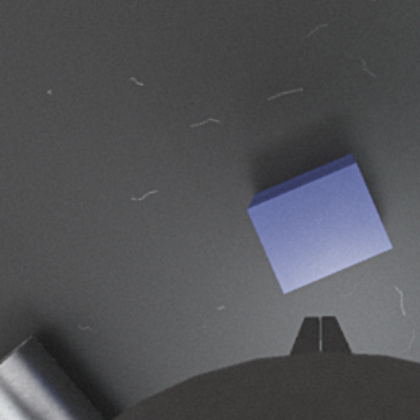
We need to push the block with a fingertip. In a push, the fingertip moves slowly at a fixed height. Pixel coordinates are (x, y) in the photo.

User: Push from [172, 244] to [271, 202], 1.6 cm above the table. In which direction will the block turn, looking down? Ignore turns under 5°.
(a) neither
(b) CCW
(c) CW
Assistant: c
